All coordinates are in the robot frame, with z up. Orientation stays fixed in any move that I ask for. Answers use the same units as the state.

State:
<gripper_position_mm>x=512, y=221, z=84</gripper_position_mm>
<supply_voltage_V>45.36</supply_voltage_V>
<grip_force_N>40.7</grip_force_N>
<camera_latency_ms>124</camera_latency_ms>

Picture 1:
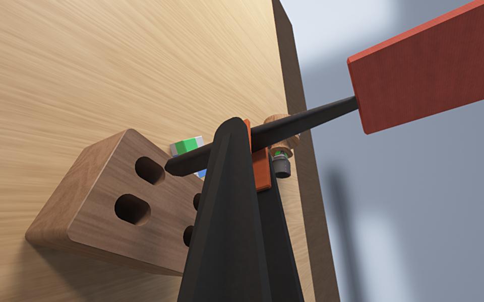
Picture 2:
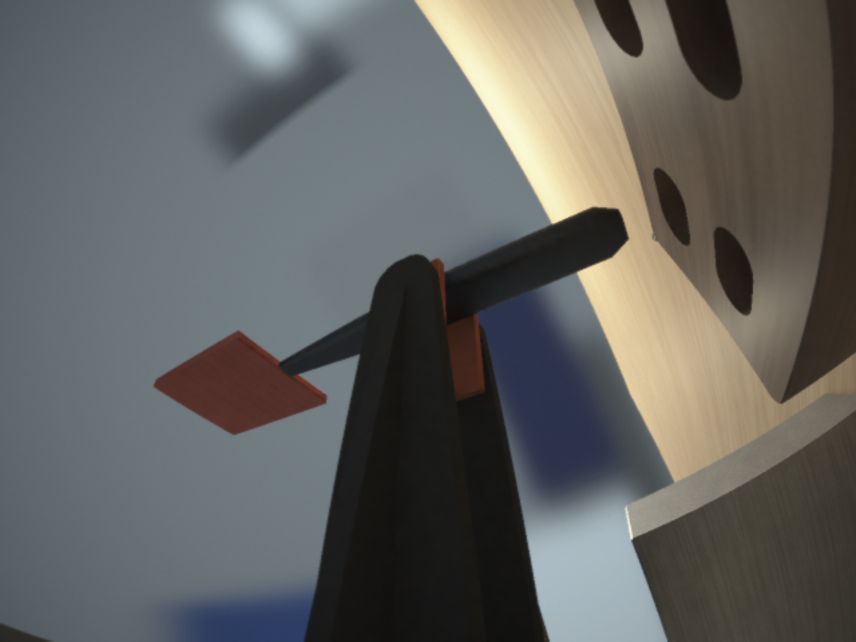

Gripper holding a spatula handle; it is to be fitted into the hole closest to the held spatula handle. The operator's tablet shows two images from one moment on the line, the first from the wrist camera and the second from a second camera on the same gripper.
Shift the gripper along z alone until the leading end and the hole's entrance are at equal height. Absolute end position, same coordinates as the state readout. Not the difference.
x=512, y=221, z=74
